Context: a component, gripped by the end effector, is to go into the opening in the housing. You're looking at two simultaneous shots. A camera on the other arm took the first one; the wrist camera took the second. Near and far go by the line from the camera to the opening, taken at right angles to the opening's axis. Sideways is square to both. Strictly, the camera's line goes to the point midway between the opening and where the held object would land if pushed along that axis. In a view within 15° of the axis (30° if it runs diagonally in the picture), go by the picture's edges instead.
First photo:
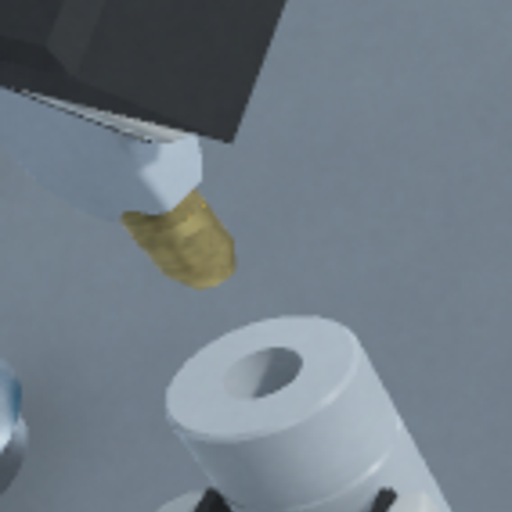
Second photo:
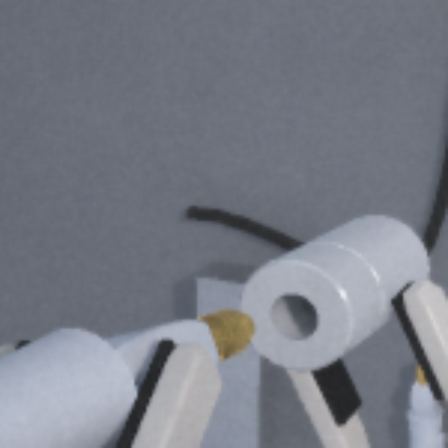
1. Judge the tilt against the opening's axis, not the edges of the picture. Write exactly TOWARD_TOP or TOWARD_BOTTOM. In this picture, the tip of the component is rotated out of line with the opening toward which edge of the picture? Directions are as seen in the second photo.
TOWARD_BOTTOM
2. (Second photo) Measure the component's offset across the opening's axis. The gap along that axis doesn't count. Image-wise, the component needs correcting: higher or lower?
Lower
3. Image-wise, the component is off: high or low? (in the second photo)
High
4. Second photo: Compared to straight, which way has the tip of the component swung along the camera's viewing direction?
Toward the camera
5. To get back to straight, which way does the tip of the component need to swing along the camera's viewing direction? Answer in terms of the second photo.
Away from the camera
